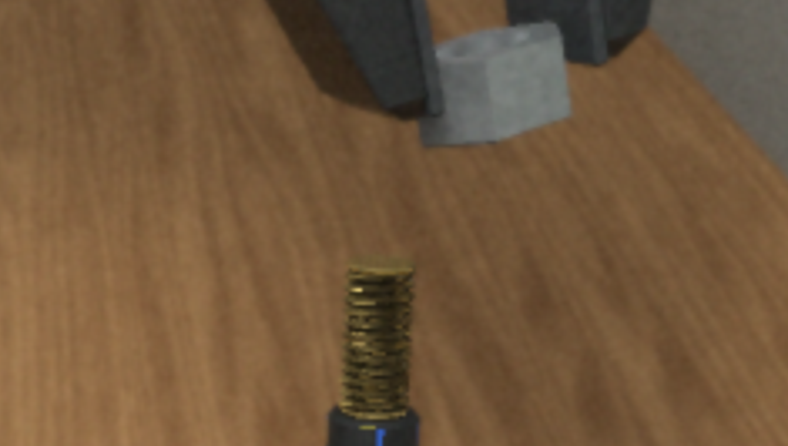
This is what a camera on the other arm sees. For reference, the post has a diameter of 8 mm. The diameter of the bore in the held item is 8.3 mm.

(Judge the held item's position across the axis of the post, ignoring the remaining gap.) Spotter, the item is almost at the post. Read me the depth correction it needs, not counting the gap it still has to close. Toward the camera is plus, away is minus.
-23 mm
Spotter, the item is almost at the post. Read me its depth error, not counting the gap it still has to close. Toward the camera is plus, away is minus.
+23 mm
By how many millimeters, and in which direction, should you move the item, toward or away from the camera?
23 mm away from the camera
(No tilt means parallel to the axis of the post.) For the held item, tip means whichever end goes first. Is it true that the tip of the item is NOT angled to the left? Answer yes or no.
yes
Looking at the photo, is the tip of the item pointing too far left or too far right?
It's pointing too far right.
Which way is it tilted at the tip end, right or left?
right
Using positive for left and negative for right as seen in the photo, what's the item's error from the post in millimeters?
-10 mm
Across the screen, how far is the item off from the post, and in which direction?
10 mm to the right
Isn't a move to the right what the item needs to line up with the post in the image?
No
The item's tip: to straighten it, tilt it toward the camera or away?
Toward, by 6°.
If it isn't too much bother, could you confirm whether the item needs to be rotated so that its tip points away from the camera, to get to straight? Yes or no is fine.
No
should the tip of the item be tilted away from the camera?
no
